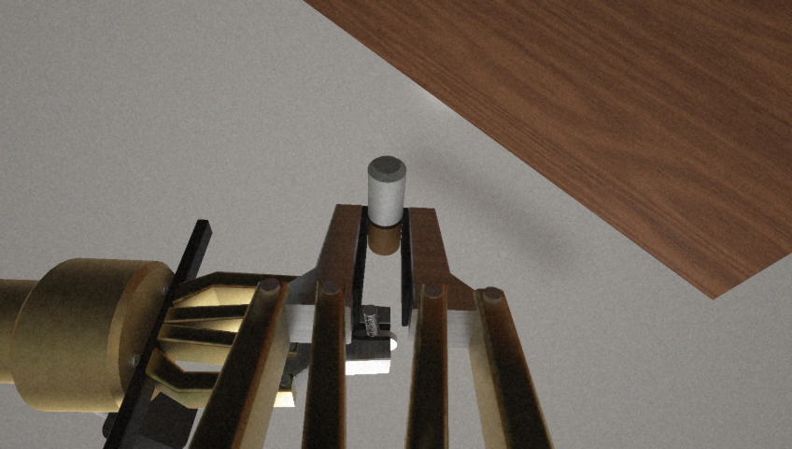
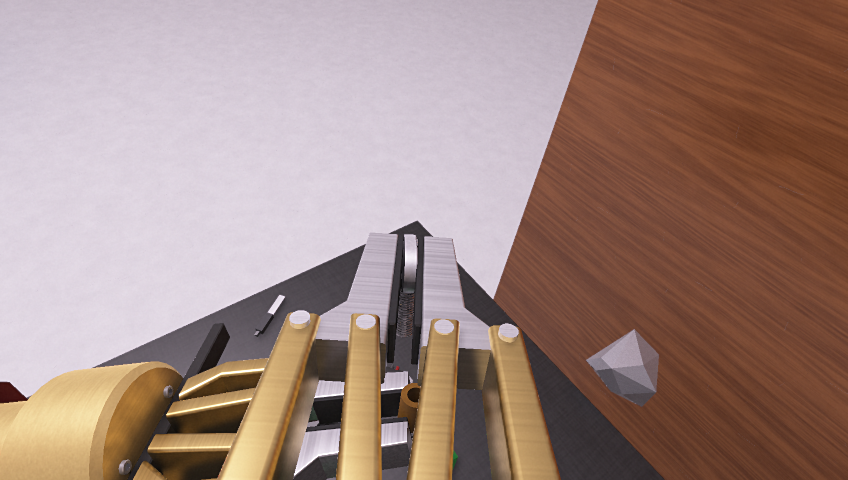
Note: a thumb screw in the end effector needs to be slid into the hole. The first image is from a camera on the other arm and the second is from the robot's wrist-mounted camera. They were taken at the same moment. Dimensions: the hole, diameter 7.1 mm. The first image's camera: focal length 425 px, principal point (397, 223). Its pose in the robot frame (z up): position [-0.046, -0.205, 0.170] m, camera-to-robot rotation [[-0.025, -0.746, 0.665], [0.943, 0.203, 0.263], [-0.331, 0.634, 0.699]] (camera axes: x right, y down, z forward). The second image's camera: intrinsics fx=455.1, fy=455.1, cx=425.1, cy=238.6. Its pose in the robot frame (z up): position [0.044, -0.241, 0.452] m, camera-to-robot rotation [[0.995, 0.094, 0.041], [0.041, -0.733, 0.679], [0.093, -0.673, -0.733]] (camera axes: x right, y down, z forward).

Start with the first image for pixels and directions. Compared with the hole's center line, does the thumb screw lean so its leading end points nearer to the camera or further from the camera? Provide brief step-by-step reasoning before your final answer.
Leading end at (370, 310)
20 mm back along its center line: (373, 333)
If it were straight, that would be at (370, 331)
The difference has a component of 1.9 px nearer to the camera
At about 2.06 px/mm, that's 1.9 / 2.06 = 0.9 mm
Its rear end leans asin(0.9 / 20) = 3° that way, so its leading end points further from the camera
Answer: Further
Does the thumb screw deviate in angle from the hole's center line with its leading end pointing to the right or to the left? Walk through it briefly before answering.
Leading end at (370, 310)
20 mm back along its center line: (373, 333)
If it were straight, that would be at (370, 331)
The difference has a component of 3.2 px to the right
At about 2.21 px/mm, that's 3.2 / 2.21 = 1.4 mm
Its rear end leans asin(1.4 / 20) = 4° that way, so its leading end points to the left
Answer: Left
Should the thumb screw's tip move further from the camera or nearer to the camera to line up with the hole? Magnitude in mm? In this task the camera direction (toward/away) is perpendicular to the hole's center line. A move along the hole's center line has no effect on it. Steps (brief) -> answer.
The first image: leading end at (370, 310), hole at (384, 242)
The second image: leading end at (403, 332), hole at (416, 395)
Let g be the gap along the axis, d the offset away from the first image's camera, and s the offset to the right in the first image
s ≈ -4.8 mm
In the first image it looks 28.2 mm out along the axis: 0.61 g - 0.79 d - 0.02 s = 28.2
In the second image it looks -7.7 mm across the axis (right is positive): 0.99 d - 0.12 s = -7.7
Solving: g = 35.2 mm, d = -8.4 mm
Answer: 8.4 mm further
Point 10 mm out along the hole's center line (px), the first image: (383, 258)
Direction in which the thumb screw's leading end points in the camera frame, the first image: [-0.02, -0.68, -0.73]
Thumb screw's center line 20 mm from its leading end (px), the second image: (407, 281)
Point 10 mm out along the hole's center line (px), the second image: (419, 376)
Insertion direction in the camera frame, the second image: [-0.13, 0.85, 0.51]
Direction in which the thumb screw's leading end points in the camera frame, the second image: [-0.08, 0.89, 0.45]
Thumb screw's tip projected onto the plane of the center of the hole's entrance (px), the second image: (393, 403)
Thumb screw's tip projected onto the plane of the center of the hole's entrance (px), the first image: (370, 261)
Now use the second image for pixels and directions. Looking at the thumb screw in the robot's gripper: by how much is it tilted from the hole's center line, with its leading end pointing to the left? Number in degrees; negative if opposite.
-3
